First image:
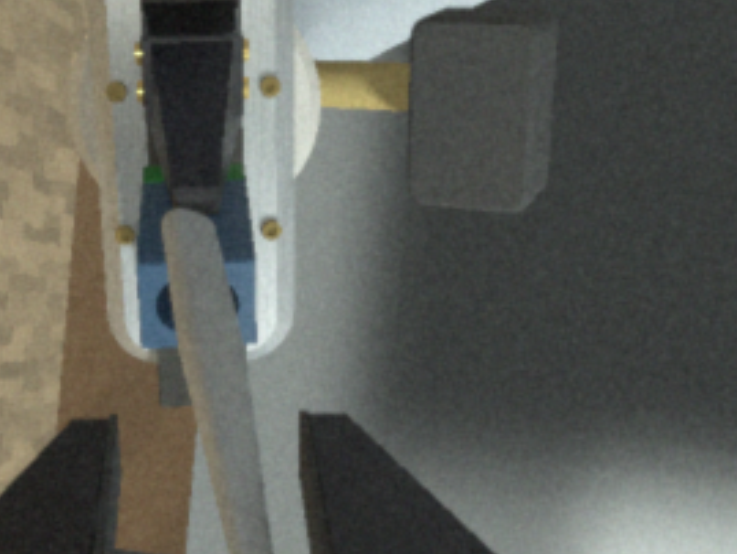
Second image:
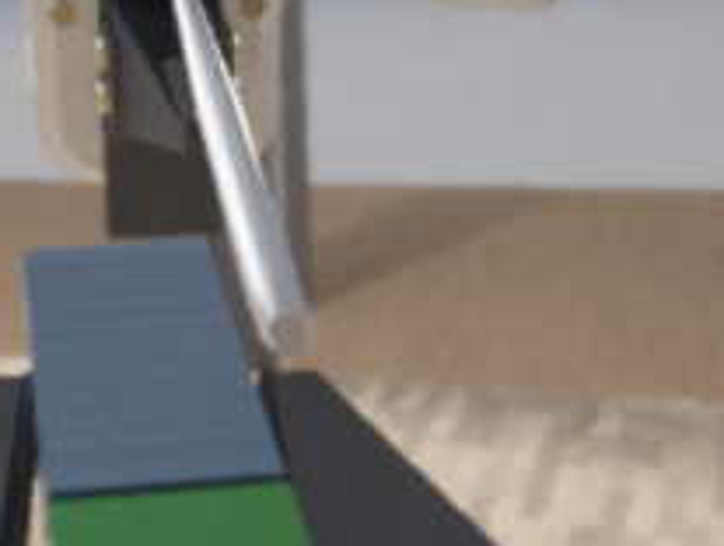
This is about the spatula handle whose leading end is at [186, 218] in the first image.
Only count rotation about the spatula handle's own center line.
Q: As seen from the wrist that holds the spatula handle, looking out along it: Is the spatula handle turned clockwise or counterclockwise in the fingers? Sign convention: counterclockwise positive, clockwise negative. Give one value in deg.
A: -19

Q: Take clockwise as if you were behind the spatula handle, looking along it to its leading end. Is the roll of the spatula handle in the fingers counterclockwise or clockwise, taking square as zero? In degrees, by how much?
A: 19 degrees clockwise
